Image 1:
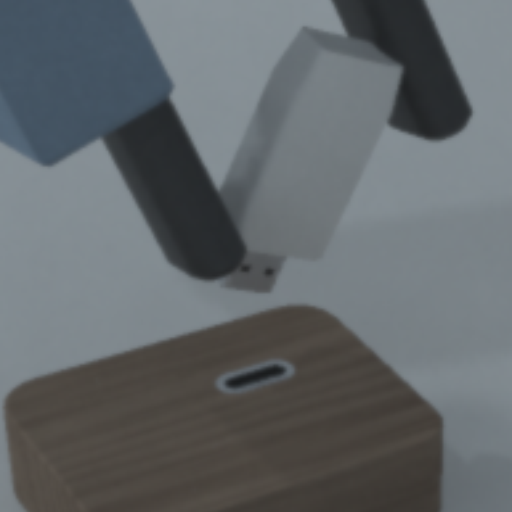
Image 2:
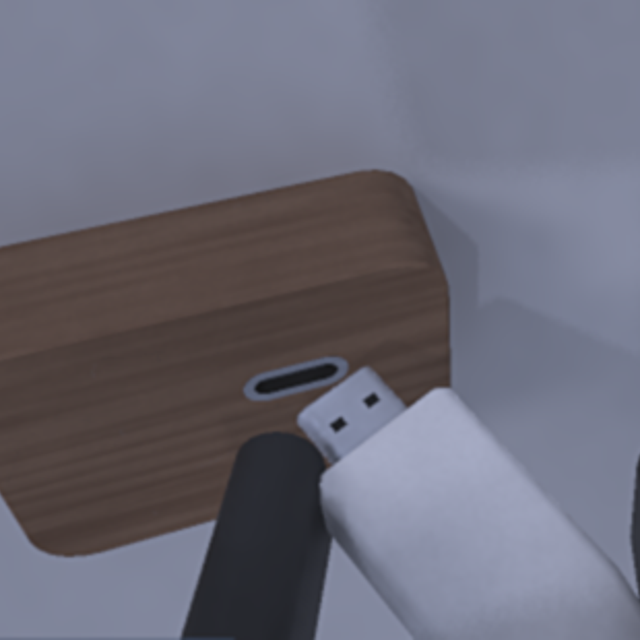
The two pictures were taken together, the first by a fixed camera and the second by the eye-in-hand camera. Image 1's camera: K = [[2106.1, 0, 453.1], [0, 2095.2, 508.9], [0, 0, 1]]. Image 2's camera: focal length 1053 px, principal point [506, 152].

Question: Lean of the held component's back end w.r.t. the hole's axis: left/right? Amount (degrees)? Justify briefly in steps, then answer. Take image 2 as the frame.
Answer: Tip at [333, 393]
20 mm back along its center line: [478, 560]
If it were straight, that would be at [385, 601]
The difference has a component of 102.6 px right
At about 12.58 px/mm, that's 102.6 / 12.58 = 8.2 mm
Its back end leans asin(8.2 / 20) = 24° that way, so its tip points left
So: 24° right
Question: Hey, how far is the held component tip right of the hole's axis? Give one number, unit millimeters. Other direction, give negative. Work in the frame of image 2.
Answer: 3.0
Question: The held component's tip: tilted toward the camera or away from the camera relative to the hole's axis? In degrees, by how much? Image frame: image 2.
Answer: 7° toward
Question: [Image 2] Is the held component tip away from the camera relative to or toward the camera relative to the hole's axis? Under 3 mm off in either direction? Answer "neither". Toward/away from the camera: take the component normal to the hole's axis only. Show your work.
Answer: Image 2: tip at [333, 393], hole at [296, 378]
Image 1: tip at [243, 286], hole at [255, 376]
Let g be the gap along the axis, d the offset away from image 2's camera, and s the offset to the right in image 2
s ≈ 3.0 mm
In image 2 it looks 2.1 mm out along the axis: 0.82 g + 0.57 d - 0.01 s = 2.1
In image 1 it looks 11.6 mm out along the axis: 0.84 g - 0.48 d + 0.26 s = 11.6
Solving: g = 8.2 mm, d = -8.1 mm
So: toward
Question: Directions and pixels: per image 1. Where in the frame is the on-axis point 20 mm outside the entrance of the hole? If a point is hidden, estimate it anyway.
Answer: [250, 239]
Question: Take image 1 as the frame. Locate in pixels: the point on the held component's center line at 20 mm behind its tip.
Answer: [305, 151]
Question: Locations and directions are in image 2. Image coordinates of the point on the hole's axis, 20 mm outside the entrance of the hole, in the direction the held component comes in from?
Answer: [337, 561]
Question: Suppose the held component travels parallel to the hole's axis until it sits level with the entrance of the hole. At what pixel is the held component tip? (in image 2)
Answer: [315, 323]
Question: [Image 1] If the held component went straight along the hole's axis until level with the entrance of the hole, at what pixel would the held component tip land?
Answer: [245, 341]
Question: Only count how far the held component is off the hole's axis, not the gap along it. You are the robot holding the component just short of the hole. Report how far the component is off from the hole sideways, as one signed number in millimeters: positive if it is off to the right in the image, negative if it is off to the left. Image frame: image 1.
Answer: -1.1 mm
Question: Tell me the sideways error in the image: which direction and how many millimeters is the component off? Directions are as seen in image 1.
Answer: Left, 1.1 mm
